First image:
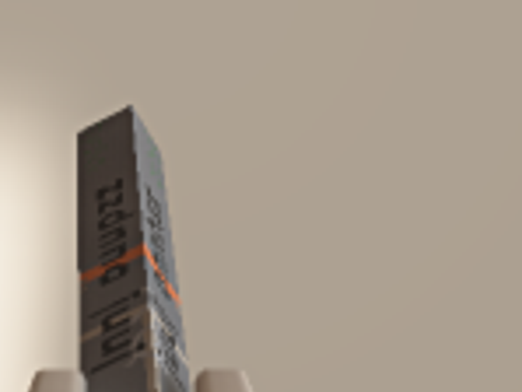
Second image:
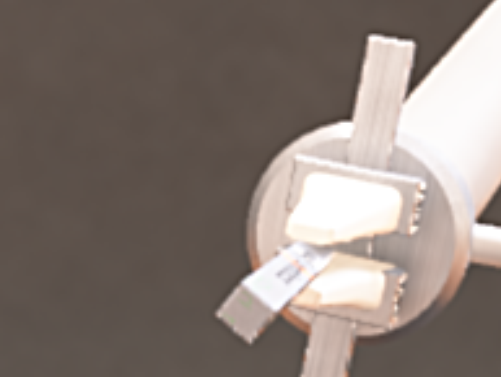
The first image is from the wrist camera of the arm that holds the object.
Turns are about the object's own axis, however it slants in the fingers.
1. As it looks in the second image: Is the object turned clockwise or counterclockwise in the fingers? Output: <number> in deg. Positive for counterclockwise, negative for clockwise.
-29

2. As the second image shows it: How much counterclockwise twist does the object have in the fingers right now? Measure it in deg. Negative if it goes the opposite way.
-29

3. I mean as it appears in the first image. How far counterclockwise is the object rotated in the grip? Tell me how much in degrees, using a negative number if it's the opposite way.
29

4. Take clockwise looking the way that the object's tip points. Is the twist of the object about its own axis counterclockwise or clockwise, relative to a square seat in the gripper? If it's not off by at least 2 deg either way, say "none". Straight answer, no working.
counterclockwise
